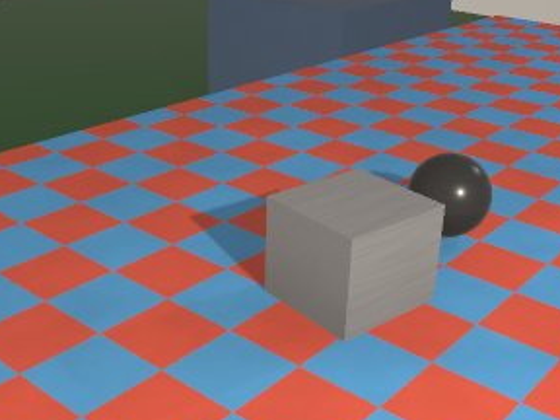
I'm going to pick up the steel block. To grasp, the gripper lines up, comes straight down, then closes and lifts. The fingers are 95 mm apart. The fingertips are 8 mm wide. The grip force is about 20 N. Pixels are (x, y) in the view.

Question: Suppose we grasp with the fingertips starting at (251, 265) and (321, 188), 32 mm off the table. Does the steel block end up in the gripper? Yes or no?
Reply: No
